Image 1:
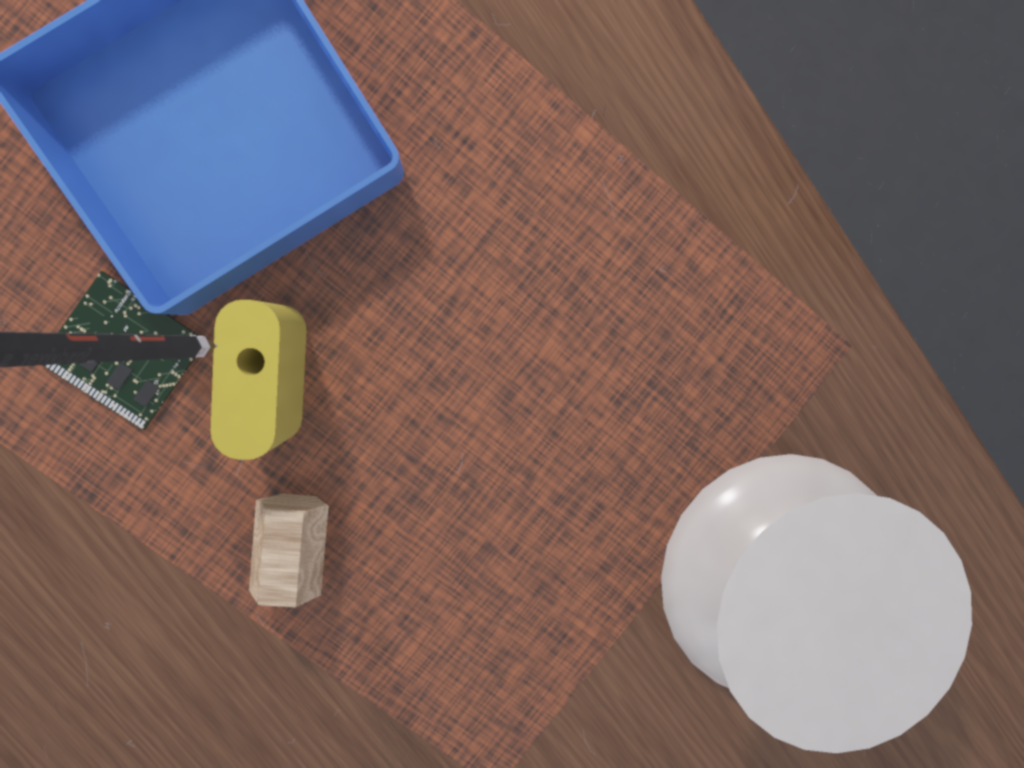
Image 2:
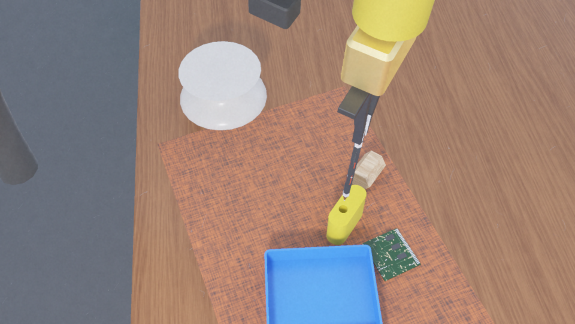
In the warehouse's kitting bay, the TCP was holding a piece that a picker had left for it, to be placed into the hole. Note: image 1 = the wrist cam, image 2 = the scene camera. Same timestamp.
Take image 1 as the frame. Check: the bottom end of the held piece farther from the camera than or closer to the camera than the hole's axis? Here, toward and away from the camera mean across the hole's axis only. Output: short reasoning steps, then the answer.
Image 1: leading end at [216, 345], hole at [250, 361]
Image 2: leading end at [344, 200], hole at [343, 209]
Let g be the gap along the axis, d the offset away from image 1's camera, and s the offset downward in image 1
s ≈ -7.0 mm
In image 1 it looks 10.1 mm out along the axis: 0.3 g + 0.95 d + 0.04 s = 10.1
In image 2 it looks 9.8 mm out along the axis: 0.52 g - 0.19 d + 0.83 s = 9.8
Solving: g = 30.5 mm, d = 1.3 mm
Final answer: Farther
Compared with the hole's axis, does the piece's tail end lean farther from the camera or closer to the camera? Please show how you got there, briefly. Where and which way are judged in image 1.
Leading end at [216, 345]
50 mm back along its center line: [140, 347]
If it were straight, that would be at [150, 349]
The difference has a component of 9.7 px farther from the camera
At about 3.79 px/mm, that's 9.7 / 3.79 = 2.6 mm
Its tail end leans asin(2.6 / 50) = 3° that way, so its leading end points closer to the camera
Final answer: Farther
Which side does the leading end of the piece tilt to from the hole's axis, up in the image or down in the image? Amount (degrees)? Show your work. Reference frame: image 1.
Leading end at [216, 345]
50 mm back along its center line: [140, 347]
If it were straight, that would be at [150, 349]
The difference has a component of 3.4 px up in the image
At about 3.66 px/mm, that's 3.4 / 3.66 = 0.9 mm
Its tail end leans asin(0.9 / 50) = 1° that way, so its leading end points down in the image
Final answer: 1° down
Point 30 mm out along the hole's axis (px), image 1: [224, 365]
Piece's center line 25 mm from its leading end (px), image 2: [347, 189]
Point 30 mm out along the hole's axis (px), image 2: [345, 195]
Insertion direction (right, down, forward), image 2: [0.00, 0.58, 0.82]
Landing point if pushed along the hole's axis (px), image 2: [342, 214]
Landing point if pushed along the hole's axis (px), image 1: [244, 344]
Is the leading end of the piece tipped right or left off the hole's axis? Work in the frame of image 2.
Left
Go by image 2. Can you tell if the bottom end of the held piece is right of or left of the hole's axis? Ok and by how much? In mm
0.3 mm left
